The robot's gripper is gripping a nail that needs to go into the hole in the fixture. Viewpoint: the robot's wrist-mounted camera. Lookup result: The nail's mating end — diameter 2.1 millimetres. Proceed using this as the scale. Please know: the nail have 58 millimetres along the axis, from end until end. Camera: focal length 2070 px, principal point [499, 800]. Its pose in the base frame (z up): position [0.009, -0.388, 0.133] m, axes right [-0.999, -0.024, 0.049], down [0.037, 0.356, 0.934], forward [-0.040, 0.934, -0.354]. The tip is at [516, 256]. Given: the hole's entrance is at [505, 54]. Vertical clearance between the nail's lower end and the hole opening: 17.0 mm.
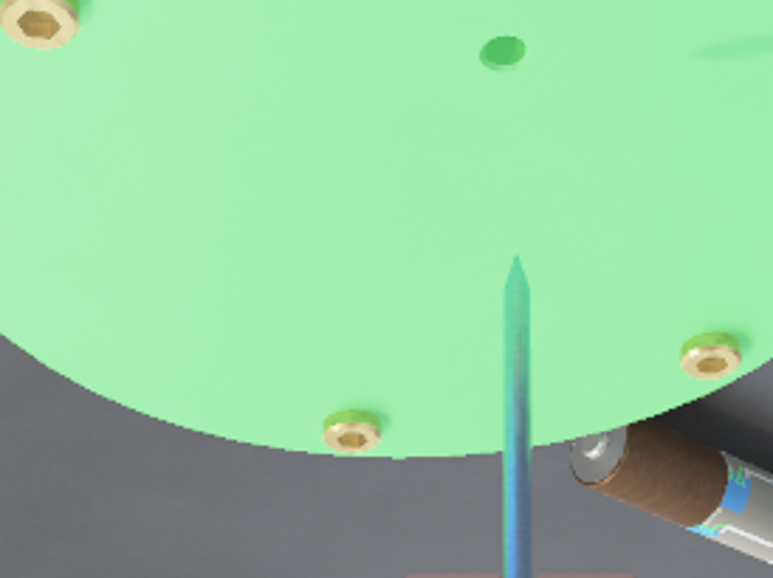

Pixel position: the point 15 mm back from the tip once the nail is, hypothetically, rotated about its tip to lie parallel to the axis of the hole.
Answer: [527, 429]
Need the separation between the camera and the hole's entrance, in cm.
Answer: 17.0 cm
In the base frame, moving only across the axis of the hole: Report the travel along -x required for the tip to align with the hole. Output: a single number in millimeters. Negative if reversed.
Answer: -0.1
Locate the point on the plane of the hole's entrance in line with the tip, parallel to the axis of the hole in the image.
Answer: [505, 74]
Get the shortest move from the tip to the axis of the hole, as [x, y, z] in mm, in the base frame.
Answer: [0.1, -2.3, 0.0]
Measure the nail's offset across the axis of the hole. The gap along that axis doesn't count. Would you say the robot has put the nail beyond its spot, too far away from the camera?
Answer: Yes
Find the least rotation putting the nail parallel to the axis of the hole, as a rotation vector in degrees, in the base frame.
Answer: [-1, -3, 0]
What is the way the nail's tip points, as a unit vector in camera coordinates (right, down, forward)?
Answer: [0.00, -0.93, 0.37]
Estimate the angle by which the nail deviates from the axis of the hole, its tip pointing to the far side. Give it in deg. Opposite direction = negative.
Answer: 1
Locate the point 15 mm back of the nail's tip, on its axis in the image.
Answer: [517, 428]
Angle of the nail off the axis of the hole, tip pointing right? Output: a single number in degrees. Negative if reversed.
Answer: 3
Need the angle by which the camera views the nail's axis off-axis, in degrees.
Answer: 54
